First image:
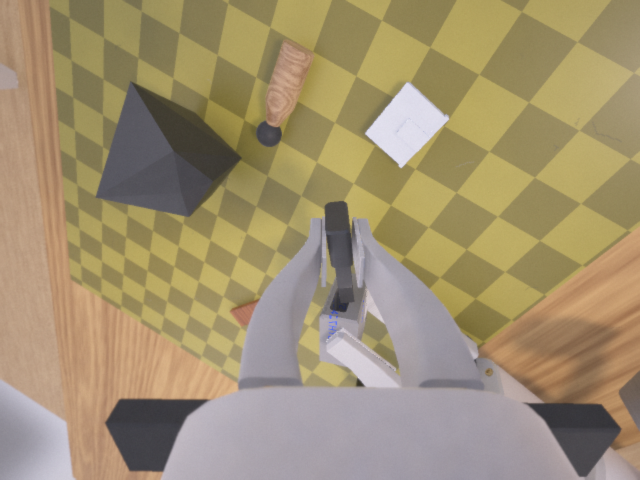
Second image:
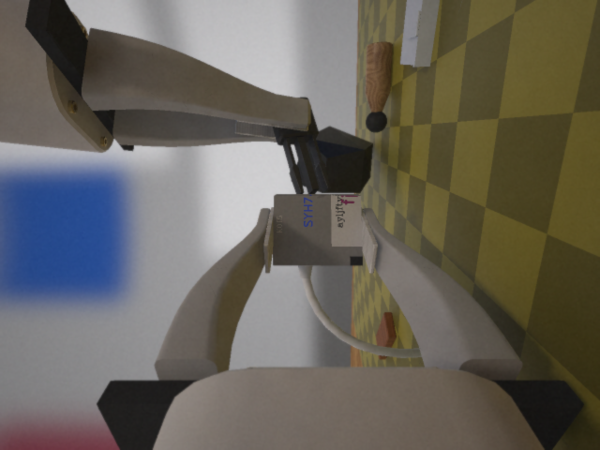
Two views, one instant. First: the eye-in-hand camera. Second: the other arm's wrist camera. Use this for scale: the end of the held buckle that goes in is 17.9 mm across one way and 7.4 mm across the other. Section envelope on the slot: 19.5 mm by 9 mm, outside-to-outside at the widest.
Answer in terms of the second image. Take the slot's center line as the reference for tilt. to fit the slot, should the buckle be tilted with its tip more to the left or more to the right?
left
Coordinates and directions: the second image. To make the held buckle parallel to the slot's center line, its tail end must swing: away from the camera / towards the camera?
towards
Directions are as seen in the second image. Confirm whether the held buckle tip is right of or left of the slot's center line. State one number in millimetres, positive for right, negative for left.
+4
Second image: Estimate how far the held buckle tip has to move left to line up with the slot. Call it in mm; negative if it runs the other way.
+4
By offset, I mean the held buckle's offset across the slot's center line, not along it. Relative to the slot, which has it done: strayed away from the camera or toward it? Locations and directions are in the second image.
toward
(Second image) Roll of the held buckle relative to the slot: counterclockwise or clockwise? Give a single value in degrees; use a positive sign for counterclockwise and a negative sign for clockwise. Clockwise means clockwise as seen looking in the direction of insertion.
+15
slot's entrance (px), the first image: [341, 299]
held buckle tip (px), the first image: [346, 290]
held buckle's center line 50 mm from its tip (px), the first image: [337, 219]
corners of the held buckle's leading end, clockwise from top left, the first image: [338, 279], [352, 278], [354, 302], [340, 303]
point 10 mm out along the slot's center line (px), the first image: [342, 284]
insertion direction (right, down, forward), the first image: [0.00, 0.87, 0.50]
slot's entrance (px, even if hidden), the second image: [305, 199]
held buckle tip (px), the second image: [314, 192]
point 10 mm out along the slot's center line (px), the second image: [305, 180]
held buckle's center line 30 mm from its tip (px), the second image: [298, 139]
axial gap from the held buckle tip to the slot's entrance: 3 mm
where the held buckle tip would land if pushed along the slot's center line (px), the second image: [314, 198]
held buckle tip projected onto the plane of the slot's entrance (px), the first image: [346, 294]
